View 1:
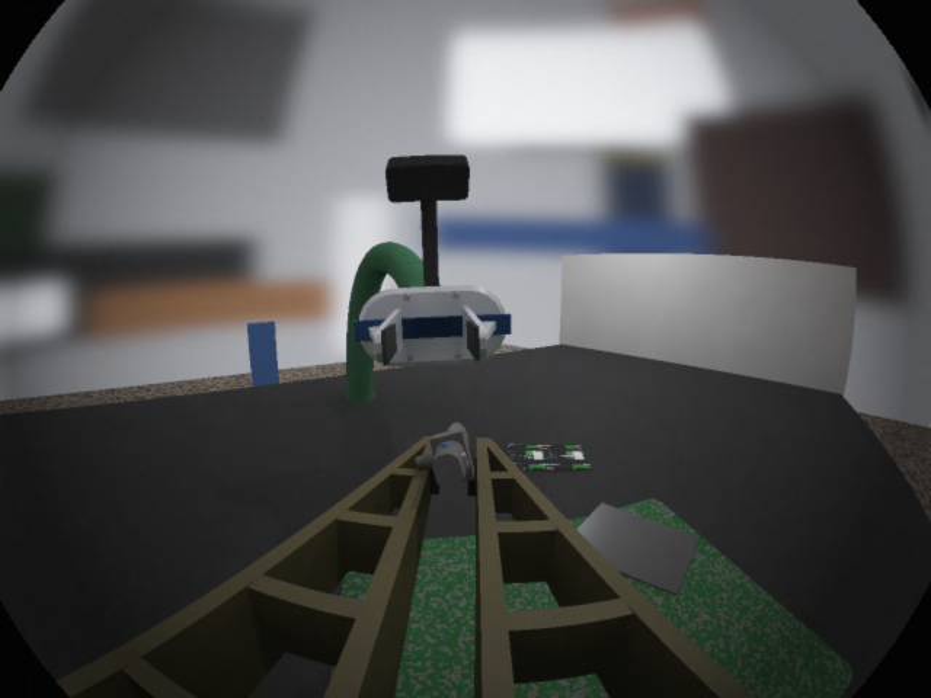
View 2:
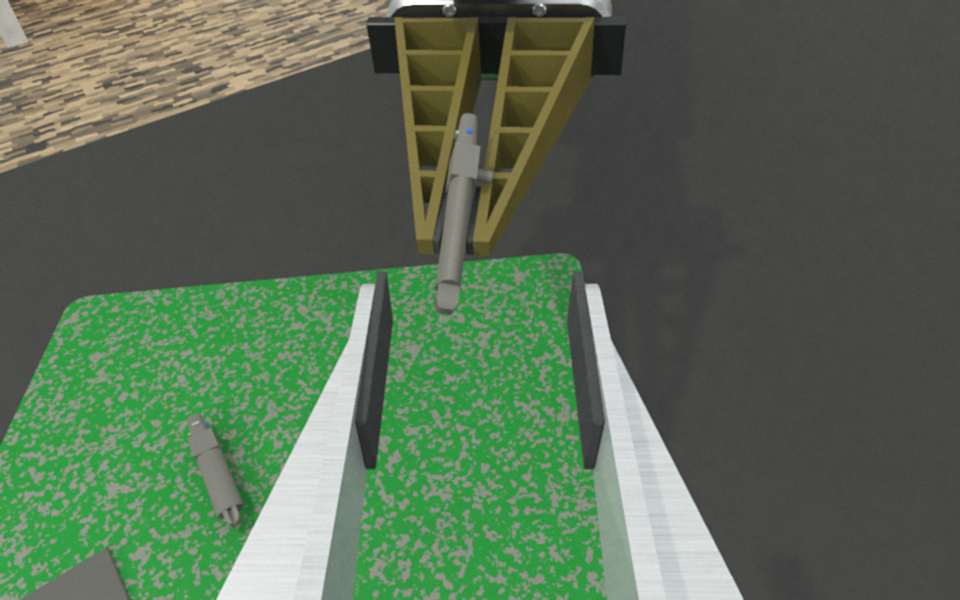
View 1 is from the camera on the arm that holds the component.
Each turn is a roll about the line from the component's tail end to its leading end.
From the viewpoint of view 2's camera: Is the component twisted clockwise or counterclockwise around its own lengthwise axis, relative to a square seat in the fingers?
Clockwise
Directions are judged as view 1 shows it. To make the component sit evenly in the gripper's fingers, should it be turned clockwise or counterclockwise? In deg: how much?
Clockwise, 17 degrees
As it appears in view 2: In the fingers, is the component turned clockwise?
Yes
